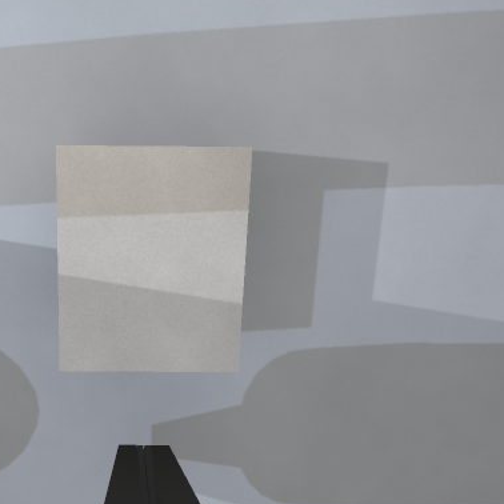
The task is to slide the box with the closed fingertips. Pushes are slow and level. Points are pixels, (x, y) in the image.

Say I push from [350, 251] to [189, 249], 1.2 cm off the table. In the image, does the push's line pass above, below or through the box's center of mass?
Through it

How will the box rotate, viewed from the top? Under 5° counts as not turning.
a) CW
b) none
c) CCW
b
